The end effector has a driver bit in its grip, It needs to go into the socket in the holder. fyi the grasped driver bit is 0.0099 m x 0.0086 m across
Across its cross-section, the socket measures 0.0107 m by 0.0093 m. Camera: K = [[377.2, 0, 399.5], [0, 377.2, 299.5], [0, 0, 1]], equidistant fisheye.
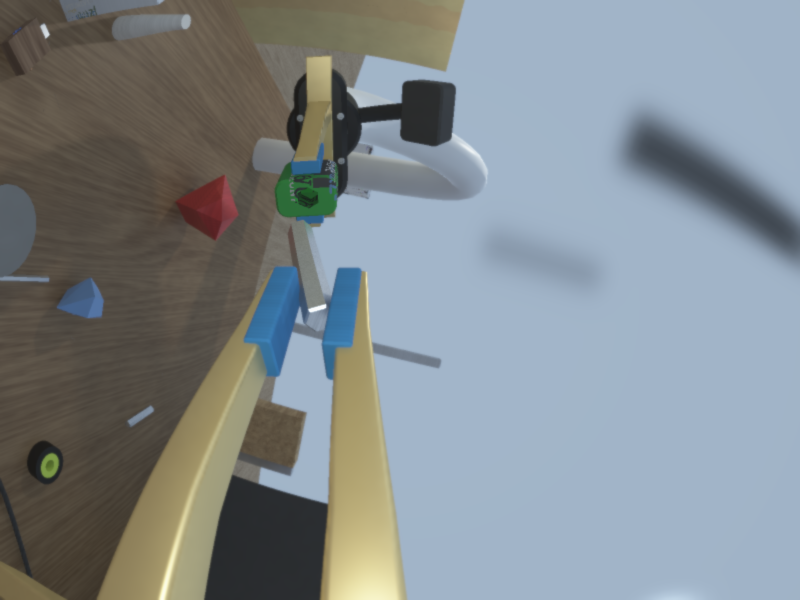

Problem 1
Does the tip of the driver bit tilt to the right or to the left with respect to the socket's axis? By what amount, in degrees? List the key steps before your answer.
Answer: Tip at (299, 230)
50 mm back along its center line: (318, 308)
If it were straight, that would be at (283, 312)
The difference has a component of 33.1 px to the right
At about 3.46 px/mm, that's 33.1 / 3.46 = 9.6 mm
Its rear end leans asin(9.6 / 50) = 11° that way, so its tip points to the left
Final answer: left, 11°
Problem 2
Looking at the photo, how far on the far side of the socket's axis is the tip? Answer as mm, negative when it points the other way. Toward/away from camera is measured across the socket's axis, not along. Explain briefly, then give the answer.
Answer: Tip at (299, 230), socket at (307, 198)
Gap along the axis ≈ 27.7 mm
Pushed straight in, it lands at (305, 202)
Its miss has a component of 4.4 px further from the camera
Scale that way ≈ 2.0 px/mm
Offset = 4.4 / 2.0 = 2.2 mm
Final answer: +2.2
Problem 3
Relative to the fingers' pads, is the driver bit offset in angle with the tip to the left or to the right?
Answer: left
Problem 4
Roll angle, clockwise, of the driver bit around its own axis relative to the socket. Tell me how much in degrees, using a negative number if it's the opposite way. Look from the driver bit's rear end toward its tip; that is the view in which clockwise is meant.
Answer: +23
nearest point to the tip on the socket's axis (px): (302, 225)
